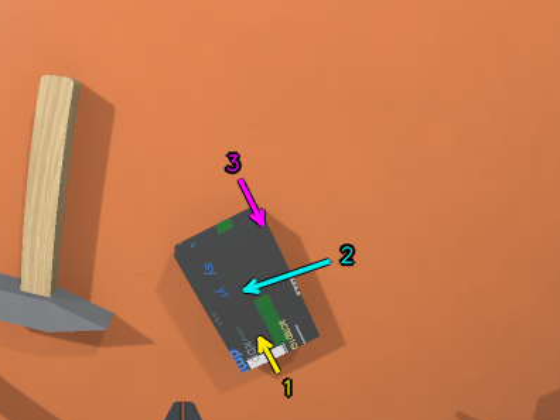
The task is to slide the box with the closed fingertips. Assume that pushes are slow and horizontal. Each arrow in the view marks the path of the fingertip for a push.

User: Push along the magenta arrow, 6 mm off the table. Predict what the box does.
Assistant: It slides, and turns clockwise by about 5° (seen from above).

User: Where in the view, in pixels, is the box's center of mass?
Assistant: (249, 292)

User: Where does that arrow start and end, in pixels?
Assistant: From (240, 180) to (261, 223)
